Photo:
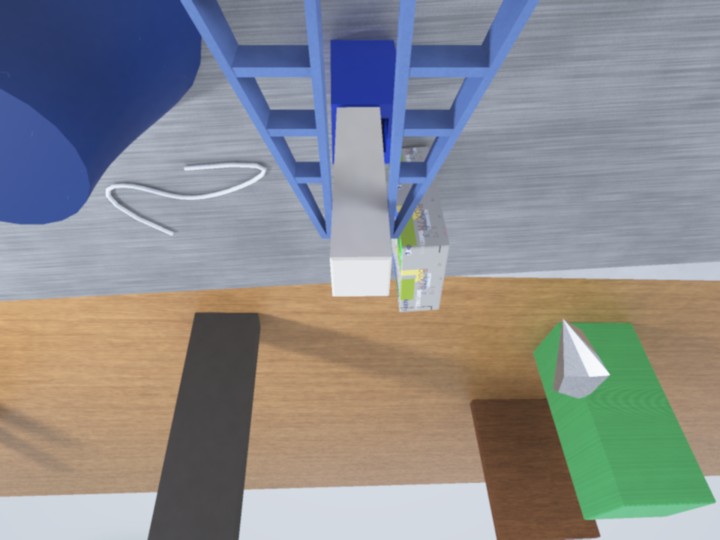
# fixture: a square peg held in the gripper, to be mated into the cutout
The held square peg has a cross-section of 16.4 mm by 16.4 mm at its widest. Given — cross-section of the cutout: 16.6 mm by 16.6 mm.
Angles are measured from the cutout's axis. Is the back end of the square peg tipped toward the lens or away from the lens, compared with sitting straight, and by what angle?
Toward the lens, 5°
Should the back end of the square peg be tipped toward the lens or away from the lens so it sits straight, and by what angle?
Away from the lens, 5°
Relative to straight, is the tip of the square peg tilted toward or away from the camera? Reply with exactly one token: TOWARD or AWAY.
AWAY
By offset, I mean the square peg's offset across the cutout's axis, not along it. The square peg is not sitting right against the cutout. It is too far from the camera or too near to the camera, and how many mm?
Too near to the camera, by 5.7 mm.
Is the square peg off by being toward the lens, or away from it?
Toward the lens, 5.7 mm.
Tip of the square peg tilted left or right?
Right
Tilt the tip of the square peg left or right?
Left
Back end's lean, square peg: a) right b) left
b
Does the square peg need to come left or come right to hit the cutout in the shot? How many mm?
Right, 3.1 mm
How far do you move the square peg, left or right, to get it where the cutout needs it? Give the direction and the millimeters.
3.1 mm right
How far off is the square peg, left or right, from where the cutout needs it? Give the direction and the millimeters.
3.1 mm left
